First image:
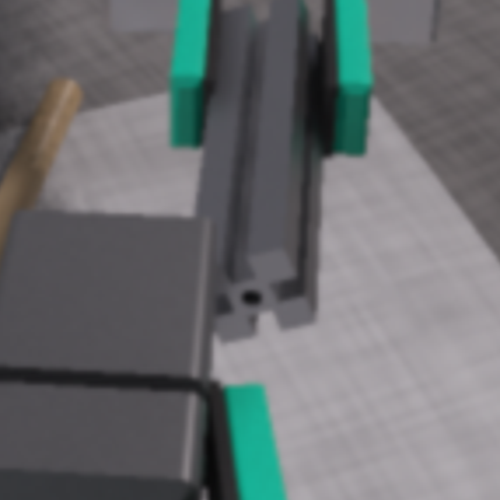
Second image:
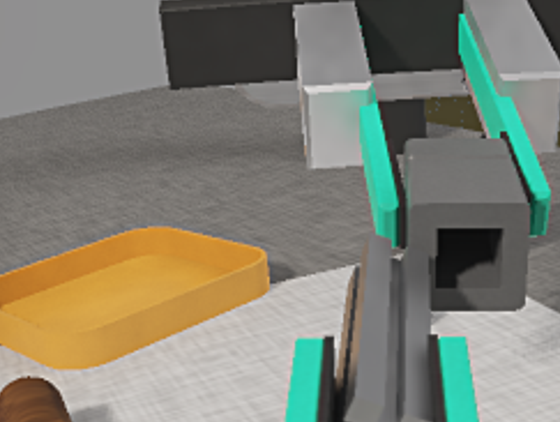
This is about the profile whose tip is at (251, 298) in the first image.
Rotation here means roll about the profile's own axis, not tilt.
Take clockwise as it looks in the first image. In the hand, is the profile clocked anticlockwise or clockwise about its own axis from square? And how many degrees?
22° anticlockwise
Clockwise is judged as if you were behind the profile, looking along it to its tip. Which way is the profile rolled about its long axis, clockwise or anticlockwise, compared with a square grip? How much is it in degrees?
22° clockwise
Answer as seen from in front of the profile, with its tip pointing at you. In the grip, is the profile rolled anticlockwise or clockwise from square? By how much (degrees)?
22° anticlockwise
